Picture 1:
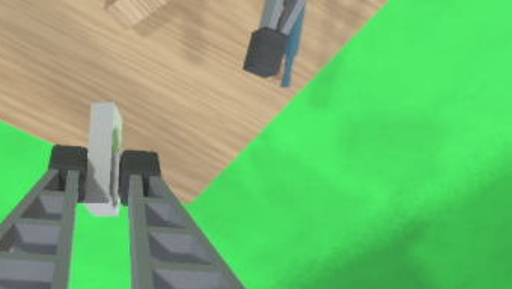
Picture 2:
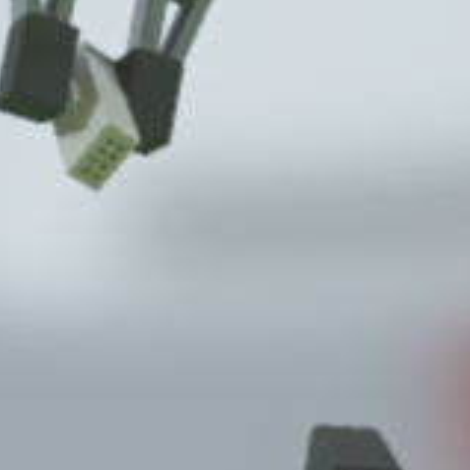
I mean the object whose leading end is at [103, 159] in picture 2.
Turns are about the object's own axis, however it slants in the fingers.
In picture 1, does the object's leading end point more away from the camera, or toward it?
Away
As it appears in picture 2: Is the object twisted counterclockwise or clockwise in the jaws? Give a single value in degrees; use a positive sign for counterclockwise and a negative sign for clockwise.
-15
